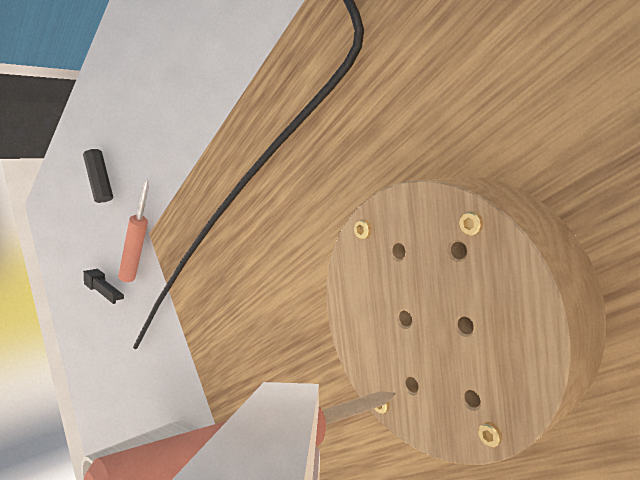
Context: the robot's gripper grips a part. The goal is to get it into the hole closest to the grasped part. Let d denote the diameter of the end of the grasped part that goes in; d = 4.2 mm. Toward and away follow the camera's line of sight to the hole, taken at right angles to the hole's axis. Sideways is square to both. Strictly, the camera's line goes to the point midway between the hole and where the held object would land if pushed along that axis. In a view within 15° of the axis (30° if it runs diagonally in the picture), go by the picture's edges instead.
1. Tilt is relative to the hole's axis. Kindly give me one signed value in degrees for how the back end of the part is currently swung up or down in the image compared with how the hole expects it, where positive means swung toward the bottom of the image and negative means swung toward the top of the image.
-6°

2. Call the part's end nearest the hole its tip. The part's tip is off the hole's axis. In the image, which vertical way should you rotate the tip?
Up

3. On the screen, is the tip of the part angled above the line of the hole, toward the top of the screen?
No
